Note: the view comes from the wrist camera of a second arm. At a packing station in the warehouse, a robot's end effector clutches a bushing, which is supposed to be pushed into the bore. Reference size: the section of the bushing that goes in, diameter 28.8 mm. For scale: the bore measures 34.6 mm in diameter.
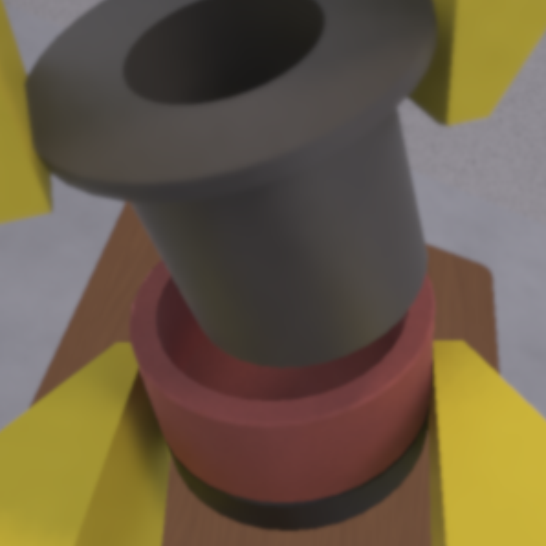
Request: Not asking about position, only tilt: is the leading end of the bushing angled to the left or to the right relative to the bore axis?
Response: Right
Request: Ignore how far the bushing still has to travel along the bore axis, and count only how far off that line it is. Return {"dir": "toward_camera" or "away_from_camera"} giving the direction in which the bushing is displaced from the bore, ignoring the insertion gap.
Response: {"dir": "toward_camera"}
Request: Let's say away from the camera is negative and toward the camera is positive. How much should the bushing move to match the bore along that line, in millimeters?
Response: -7.6 mm
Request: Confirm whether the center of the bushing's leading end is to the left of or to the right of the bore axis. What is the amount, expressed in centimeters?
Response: 0.38 cm right
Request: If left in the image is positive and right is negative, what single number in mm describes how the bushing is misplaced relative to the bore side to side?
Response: -3.8 mm
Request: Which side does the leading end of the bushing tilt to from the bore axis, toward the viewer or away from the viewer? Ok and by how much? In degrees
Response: 1° away
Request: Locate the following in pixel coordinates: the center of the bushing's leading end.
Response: (309, 272)
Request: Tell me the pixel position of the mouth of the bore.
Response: (283, 301)
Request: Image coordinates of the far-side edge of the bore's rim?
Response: (274, 222)
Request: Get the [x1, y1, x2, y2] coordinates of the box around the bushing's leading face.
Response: [194, 192, 426, 367]
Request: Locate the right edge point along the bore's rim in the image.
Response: (407, 287)
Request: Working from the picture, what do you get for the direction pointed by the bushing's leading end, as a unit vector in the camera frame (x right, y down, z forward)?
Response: [0.18, 0.62, 0.76]
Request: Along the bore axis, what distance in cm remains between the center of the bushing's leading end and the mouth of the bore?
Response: 1.19 cm
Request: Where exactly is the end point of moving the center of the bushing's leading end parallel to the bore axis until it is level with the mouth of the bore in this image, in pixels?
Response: (316, 338)
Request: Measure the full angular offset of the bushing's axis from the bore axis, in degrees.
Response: 11
